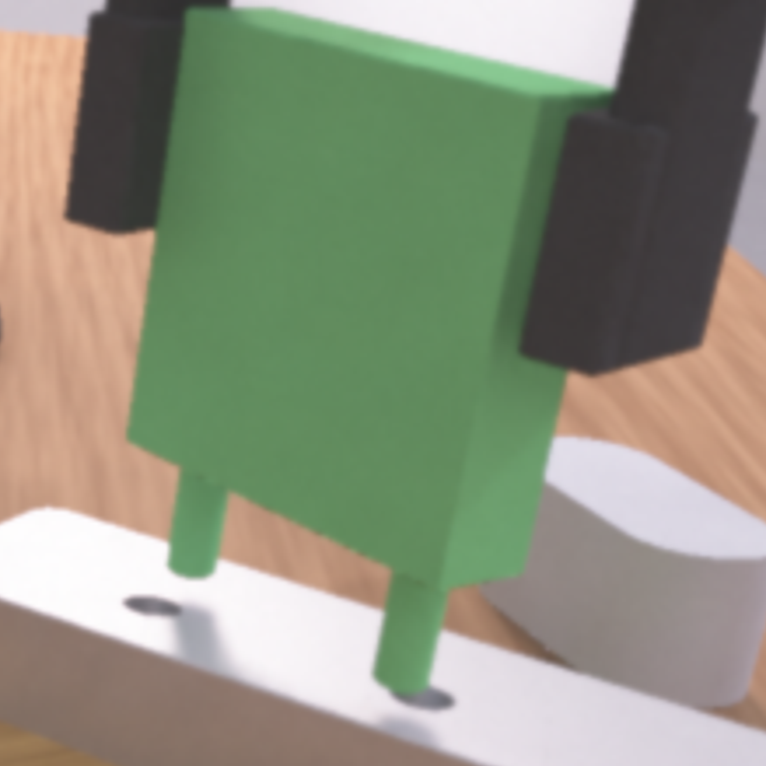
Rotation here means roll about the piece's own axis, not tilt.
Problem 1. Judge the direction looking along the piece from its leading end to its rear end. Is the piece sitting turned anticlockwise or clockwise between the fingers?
Anticlockwise
